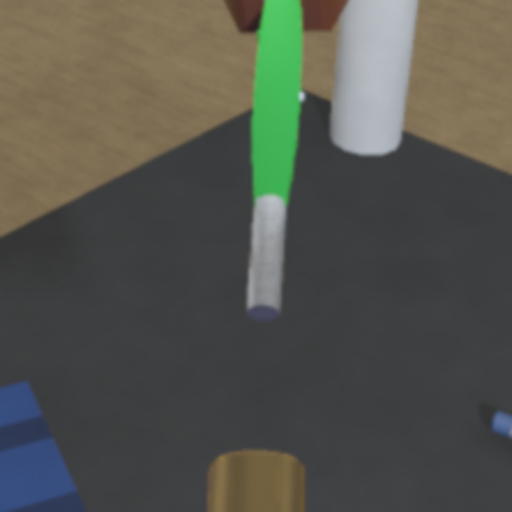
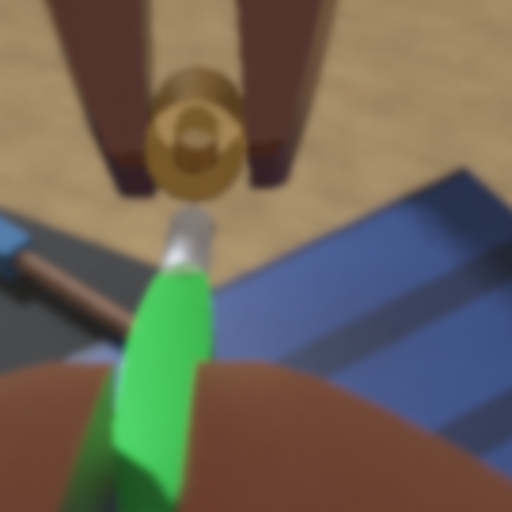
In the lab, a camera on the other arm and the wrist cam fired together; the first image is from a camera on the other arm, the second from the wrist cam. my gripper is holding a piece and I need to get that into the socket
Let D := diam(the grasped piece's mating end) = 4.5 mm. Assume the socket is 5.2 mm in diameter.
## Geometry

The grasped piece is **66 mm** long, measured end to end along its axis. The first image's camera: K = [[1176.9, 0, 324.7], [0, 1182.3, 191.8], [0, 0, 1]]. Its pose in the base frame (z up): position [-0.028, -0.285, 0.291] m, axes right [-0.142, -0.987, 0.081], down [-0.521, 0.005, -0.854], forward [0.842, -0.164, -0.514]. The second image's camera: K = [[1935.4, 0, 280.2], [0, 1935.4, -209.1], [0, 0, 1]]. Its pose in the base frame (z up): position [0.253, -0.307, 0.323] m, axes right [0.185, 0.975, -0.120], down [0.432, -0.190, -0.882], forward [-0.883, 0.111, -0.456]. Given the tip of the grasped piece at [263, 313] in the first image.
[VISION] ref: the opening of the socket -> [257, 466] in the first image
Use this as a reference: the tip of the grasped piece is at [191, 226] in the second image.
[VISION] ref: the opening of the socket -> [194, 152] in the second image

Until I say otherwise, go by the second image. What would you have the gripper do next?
Swing the piece's back end 3.5° toward the top of the picture, pivoting on its tip. Shift the piece 3.0 mm toward the top of the picture. Then guide it straight in.
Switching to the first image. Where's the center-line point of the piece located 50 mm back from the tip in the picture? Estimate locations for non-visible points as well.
[281, 39]
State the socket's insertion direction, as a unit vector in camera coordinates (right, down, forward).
[0.00, 0.84, -0.54]
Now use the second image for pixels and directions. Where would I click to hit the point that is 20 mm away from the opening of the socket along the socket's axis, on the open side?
[190, 192]
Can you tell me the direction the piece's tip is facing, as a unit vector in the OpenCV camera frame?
[0.00, -0.08, 1.00]
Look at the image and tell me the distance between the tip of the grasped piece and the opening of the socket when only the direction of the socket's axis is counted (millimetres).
22.2 mm
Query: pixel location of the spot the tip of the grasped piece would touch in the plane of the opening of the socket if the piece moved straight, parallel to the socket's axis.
[195, 178]
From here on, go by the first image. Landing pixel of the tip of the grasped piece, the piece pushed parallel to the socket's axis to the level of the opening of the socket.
[258, 475]
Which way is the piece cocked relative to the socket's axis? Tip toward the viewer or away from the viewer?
Toward
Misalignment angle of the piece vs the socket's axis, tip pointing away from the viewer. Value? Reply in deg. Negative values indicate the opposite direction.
-3.3
